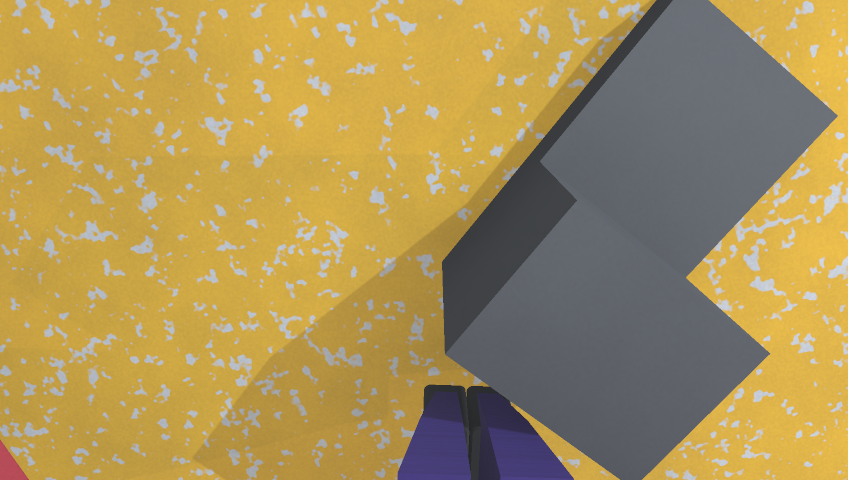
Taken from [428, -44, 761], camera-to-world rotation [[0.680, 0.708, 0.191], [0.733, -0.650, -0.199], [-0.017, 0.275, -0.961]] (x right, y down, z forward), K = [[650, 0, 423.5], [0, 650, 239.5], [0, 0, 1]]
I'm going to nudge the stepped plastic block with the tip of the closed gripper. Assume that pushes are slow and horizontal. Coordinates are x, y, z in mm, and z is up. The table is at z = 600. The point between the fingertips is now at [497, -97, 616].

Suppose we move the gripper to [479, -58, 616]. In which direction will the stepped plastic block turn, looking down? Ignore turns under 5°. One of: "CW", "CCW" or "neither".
CW

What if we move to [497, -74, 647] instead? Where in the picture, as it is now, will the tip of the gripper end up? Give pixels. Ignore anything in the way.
[558, 427]
